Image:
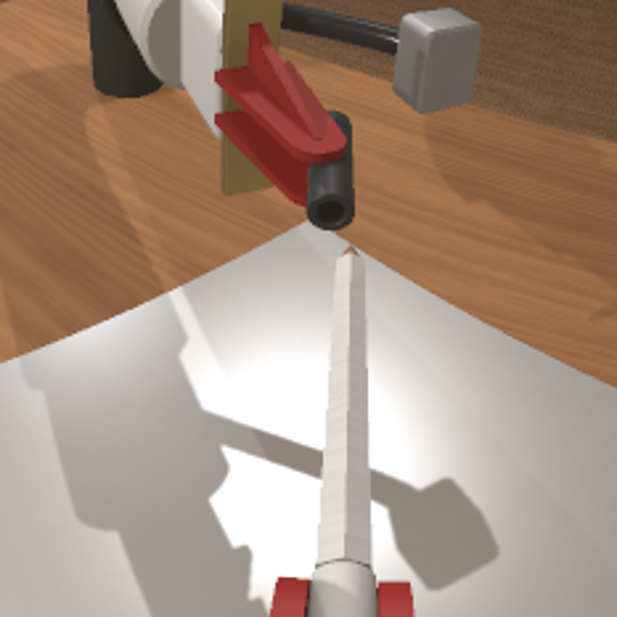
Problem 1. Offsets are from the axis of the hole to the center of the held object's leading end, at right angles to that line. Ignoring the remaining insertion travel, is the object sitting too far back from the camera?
Yes.

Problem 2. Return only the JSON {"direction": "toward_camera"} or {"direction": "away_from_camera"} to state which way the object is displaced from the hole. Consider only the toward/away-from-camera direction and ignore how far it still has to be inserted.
{"direction": "away_from_camera"}

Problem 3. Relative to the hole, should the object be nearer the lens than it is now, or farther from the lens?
Nearer

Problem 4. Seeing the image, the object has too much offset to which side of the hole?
The right

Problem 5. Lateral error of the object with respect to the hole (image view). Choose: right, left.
Right

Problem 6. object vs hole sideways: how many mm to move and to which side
5.6 mm, left

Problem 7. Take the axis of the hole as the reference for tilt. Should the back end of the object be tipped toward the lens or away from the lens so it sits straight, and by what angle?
Away from the lens, 15°

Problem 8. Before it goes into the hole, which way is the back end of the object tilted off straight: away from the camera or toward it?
The back end is tilted 15° toward the camera.
